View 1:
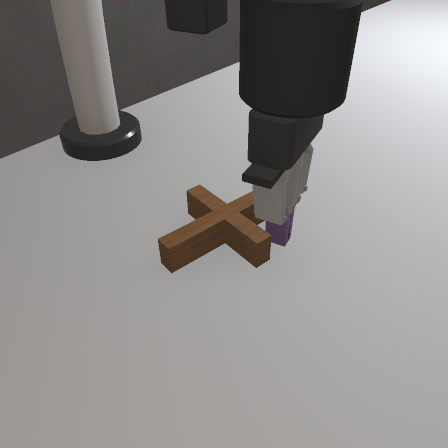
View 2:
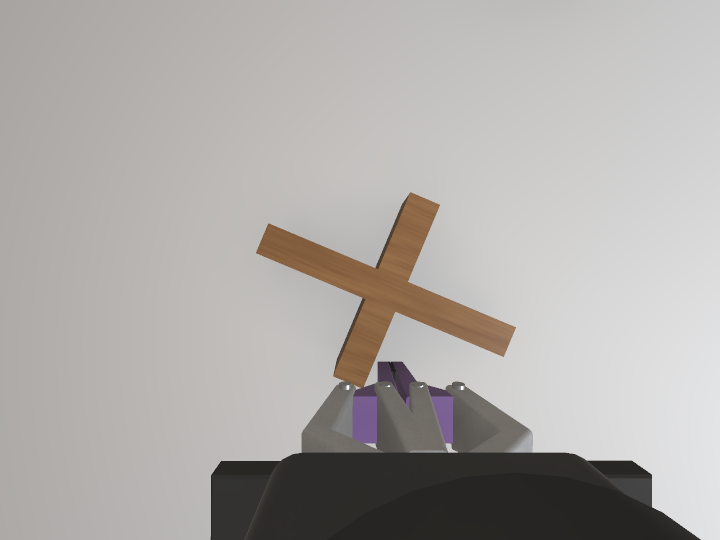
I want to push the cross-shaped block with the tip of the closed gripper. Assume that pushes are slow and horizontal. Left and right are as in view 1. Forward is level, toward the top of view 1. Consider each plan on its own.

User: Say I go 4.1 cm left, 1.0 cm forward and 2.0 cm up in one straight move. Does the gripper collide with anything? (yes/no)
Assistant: yes

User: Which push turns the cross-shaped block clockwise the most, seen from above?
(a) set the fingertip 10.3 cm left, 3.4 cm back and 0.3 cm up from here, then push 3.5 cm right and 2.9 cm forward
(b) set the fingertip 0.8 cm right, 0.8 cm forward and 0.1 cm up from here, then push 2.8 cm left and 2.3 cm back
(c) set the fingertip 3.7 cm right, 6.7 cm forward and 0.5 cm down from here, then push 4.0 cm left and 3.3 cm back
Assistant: (b)

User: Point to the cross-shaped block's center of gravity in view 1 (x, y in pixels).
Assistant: [226, 223]
